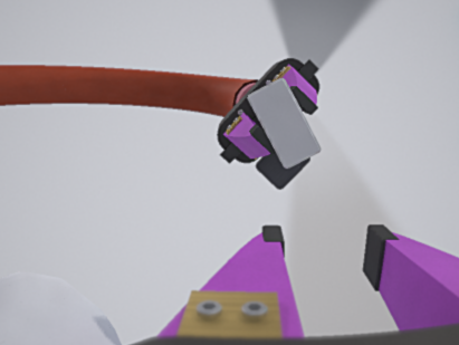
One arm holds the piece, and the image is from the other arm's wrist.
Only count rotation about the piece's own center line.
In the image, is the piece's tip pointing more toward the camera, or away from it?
toward
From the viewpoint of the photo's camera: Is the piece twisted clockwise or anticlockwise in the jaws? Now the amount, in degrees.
19° clockwise
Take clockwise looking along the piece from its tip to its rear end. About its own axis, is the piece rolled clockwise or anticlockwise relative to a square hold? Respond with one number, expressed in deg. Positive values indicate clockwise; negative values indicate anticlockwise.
19
